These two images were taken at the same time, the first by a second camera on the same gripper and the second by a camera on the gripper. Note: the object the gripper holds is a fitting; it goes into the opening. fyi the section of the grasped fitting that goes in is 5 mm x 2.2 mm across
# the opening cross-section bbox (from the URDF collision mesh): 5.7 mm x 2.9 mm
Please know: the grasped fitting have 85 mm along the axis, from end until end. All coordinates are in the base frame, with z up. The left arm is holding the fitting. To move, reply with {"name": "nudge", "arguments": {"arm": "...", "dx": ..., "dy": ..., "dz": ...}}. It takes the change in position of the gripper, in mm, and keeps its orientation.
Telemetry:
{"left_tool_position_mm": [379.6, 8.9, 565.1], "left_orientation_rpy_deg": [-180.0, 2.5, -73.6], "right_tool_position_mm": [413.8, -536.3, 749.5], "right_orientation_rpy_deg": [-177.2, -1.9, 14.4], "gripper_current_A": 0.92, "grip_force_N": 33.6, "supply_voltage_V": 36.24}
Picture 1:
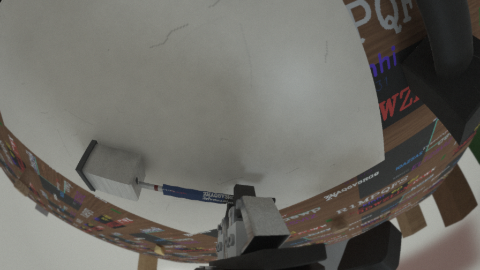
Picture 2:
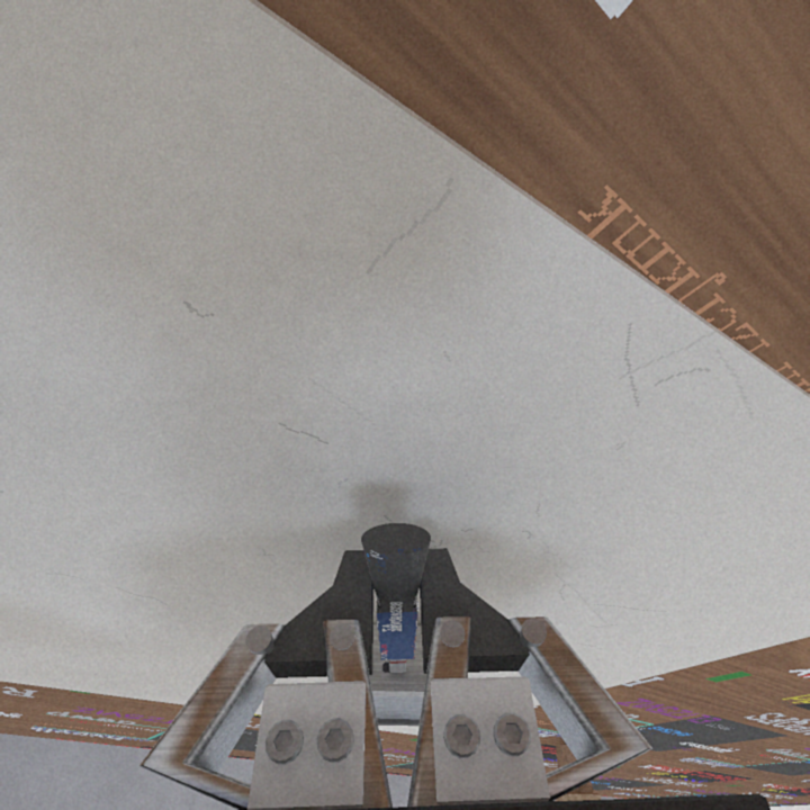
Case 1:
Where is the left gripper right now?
[379.6, 8.9, 565.1]
